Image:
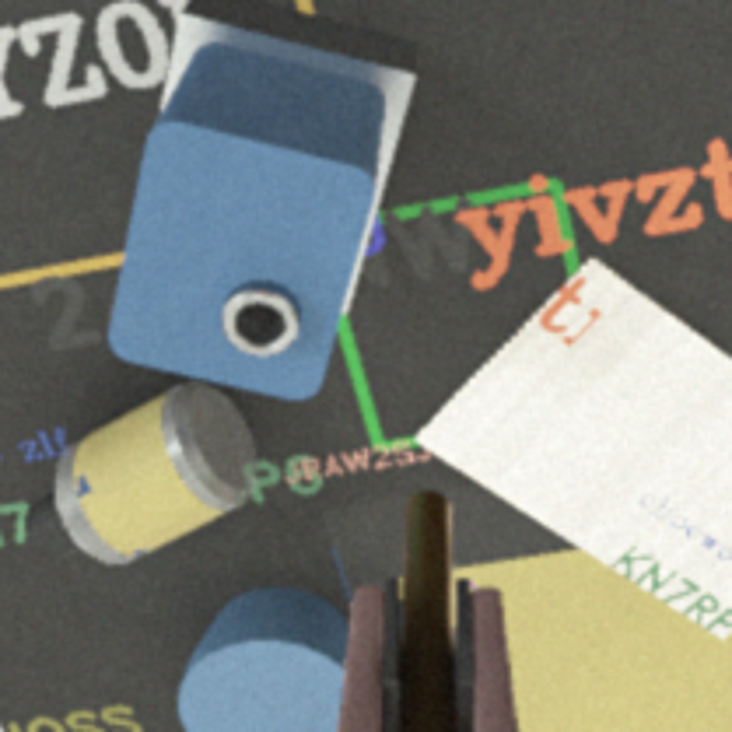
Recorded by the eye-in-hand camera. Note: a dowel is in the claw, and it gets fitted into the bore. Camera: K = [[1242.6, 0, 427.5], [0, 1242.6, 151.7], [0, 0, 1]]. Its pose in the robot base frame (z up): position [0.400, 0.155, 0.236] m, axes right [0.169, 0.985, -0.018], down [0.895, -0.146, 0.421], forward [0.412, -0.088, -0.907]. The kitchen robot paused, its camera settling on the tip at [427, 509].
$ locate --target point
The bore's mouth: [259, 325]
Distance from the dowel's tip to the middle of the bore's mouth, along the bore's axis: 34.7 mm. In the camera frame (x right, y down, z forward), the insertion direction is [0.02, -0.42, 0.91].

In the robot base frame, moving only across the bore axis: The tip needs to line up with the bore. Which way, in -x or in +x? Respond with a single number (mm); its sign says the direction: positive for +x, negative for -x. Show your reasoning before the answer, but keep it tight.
Move right ≈ -25.4 mm, along [0.31, 0.95, 0.00]
Move away from the camera ≈ 0.1 mm, along [0.95, -0.31, 0.00]
x: -25.4 × 0.31 + 0.1 × 0.95 = -7.8 mm
Final answer: -7.8
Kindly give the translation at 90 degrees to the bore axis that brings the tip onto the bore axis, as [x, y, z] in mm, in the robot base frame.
[-7.8, -24.1, 0.0]
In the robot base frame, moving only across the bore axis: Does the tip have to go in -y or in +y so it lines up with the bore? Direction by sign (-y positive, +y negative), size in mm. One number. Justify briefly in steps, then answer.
Move right ≈ -25.4 mm, along [0.31, 0.95, 0.00]
Move away from the camera ≈ 0.1 mm, along [0.95, -0.31, 0.00]
y: -25.4 × 0.95 + 0.1 × -0.31 = -24.2 mm
Final answer: 24.2
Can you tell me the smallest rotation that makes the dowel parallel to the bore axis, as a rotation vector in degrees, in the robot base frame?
[2, 3, 0]
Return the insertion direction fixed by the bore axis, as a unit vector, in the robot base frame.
[0.00, 0.00, -1.00]
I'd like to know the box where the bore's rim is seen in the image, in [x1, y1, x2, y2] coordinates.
[234, 303, 285, 346]
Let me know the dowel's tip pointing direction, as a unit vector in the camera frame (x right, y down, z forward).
[0.00, -0.37, 0.93]
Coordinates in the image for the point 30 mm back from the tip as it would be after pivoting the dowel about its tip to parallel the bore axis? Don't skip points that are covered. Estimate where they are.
[422, 715]
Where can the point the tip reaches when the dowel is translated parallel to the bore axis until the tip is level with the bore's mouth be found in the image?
[432, 347]
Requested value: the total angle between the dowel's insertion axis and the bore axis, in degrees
4°
